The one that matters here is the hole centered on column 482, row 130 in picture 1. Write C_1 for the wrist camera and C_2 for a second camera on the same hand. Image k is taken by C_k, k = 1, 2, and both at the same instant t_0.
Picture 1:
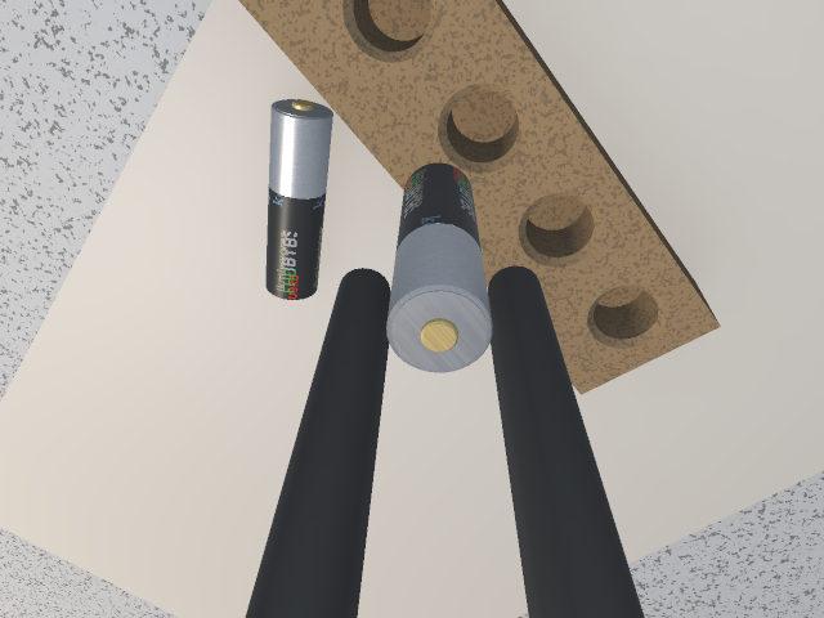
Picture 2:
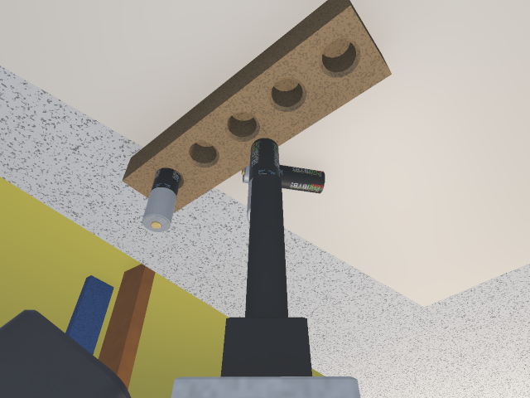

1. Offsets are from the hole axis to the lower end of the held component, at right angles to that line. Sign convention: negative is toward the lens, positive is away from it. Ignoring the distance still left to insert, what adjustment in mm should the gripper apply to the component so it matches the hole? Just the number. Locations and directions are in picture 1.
-12.8
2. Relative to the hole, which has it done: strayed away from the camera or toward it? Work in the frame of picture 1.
away
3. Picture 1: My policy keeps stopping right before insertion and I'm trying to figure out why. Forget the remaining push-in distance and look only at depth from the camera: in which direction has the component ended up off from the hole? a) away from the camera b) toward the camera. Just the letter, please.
a
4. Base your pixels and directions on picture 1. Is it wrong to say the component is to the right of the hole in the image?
Yes
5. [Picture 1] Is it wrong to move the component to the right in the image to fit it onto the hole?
No
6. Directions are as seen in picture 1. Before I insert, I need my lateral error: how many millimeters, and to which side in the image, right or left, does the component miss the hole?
6.6 mm, left
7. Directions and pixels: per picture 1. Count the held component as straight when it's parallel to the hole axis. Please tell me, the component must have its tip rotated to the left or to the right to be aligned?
To the right.
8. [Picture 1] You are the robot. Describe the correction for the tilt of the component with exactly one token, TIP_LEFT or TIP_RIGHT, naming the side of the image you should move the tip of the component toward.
TIP_RIGHT
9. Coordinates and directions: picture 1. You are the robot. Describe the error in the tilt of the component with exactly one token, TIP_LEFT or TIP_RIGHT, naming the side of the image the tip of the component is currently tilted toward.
TIP_LEFT
